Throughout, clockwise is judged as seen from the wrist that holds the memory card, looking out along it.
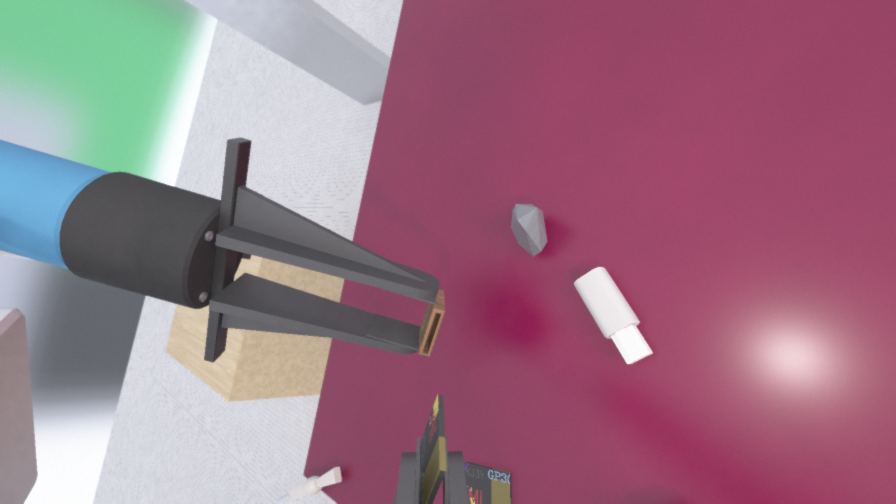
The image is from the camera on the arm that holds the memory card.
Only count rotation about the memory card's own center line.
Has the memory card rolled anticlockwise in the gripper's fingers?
No
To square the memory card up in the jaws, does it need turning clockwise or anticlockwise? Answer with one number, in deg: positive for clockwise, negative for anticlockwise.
-16
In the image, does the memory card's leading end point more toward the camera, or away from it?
Away
